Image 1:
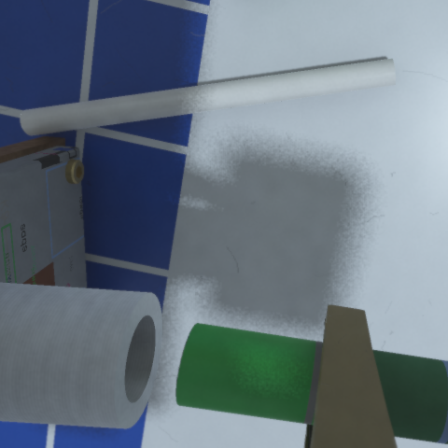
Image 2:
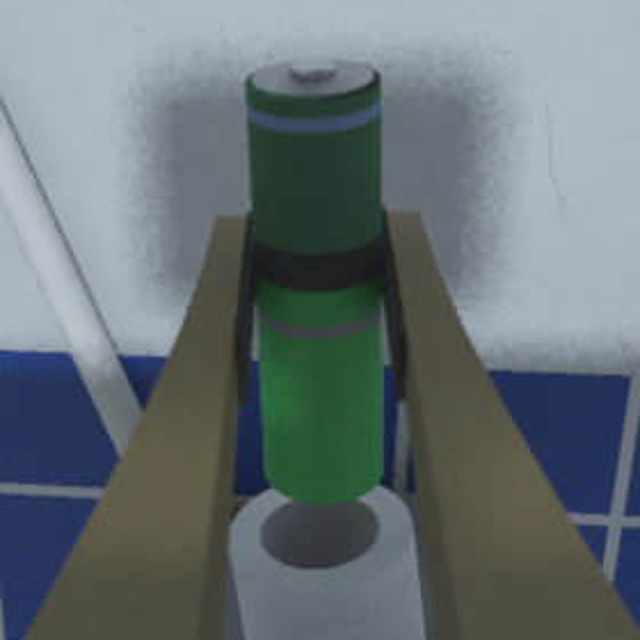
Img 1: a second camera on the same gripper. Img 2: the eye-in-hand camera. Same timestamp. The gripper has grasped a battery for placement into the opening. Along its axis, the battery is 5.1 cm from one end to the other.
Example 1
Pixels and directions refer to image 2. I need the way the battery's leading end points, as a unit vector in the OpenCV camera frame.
[0.07, 0.91, 0.40]
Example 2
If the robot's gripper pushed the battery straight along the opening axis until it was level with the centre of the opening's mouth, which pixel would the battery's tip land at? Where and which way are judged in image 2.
(330, 522)
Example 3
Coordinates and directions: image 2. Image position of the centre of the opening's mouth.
(319, 530)
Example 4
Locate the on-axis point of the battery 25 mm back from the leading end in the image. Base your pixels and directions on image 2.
(318, 287)
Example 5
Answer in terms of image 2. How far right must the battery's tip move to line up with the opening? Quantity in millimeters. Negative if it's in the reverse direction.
-1
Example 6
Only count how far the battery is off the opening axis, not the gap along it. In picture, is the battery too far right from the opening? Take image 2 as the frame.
Yes
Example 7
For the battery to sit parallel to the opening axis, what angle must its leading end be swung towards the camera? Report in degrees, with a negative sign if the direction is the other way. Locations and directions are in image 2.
1
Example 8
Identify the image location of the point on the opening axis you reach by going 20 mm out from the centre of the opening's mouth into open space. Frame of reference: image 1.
(254, 365)
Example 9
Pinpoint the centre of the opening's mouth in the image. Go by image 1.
(141, 357)
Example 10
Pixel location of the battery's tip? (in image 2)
(323, 471)
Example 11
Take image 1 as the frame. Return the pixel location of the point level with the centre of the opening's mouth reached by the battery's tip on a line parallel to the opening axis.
(144, 360)
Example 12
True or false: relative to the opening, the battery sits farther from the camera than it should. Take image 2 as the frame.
True
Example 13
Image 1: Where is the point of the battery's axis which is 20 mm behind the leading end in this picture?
(296, 379)
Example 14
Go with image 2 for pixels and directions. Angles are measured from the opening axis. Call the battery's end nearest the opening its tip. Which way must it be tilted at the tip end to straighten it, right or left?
right
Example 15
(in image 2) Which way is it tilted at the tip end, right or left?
left
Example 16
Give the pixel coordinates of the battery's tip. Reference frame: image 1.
(186, 362)
